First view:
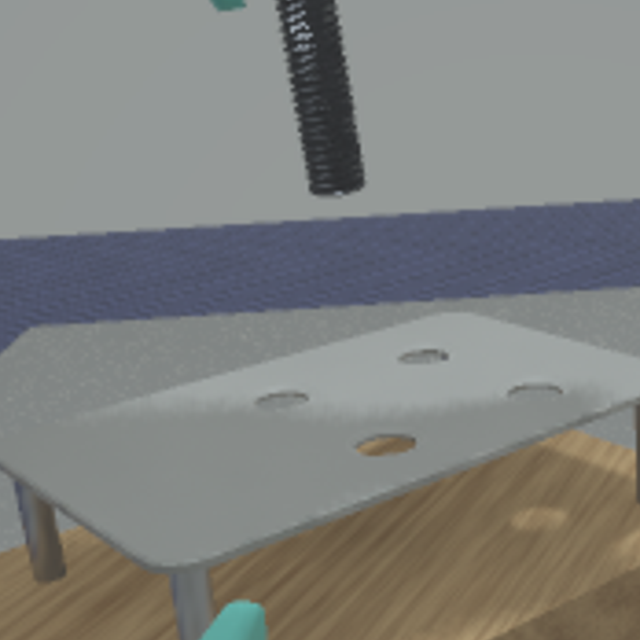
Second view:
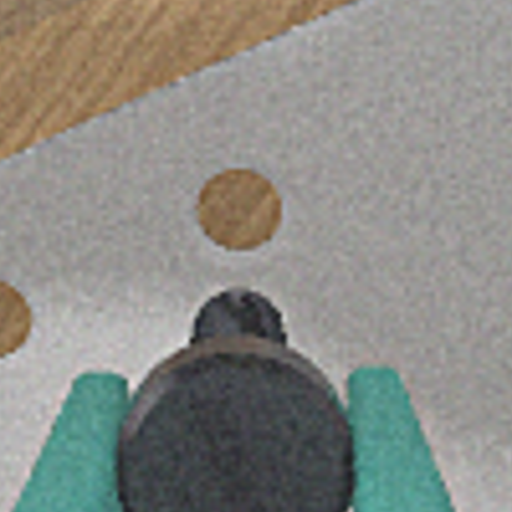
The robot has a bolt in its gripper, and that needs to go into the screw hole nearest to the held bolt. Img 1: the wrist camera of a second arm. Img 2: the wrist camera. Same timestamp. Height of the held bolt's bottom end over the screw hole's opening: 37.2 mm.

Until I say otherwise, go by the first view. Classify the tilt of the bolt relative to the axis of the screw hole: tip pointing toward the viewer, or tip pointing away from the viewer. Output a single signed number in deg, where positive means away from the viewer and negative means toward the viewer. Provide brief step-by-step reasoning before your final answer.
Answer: If it were straight, the bolt would be seen about 80° from end-on
It's seen about 72° from end-on
Its tail end leans 80 - 72 = 8° toward the viewer, so its tip points away from the viewer
Answer: 8
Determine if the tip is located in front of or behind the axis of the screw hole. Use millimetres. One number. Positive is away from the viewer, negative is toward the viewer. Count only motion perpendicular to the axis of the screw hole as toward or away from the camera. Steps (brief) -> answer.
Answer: The first view: tip at (337, 188), screw hole at (385, 439)
The second view: tip at (238, 333), screw hole at (238, 212)
Let g be the gap along the axis, d the offset away from the first view's camera, and s the offset to the right in the first view
s ≈ -3.0 mm
In the first view it looks 34.3 mm out along the axis: 0.93 g + 0.36 d = 34.3
In the second view it looks 9.7 mm out along the axis: 0.3 g + 0.95 d + 0.13 s = 9.7
Solving: g = 37.3 mm, d = -1.2 mm
Answer: -1.2
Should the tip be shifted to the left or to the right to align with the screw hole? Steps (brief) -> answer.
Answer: Tip at (337, 188), screw hole at (385, 439)
Gap along the axis ≈ 37.2 mm
Pushed straight in, it lands at (365, 444)
Its miss has a component of 20.5 px to the left
Scale that way ≈ 6.92 px/mm
Offset = 20.5 / 6.92 = 3.0 mm
Answer: right
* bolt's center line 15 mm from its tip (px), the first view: (318, 76)
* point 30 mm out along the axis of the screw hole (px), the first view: (365, 237)
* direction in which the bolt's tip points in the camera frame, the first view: [0.09, 0.87, 0.49]
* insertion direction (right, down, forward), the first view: [0.05, 0.93, 0.36]
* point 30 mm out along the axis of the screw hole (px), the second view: (209, 312)
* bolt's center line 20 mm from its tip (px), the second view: (236, 397)
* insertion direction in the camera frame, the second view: [0.06, -0.24, 0.97]
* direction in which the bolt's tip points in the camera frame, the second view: [-0.02, -0.12, 0.99]
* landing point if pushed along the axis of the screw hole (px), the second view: (268, 205)
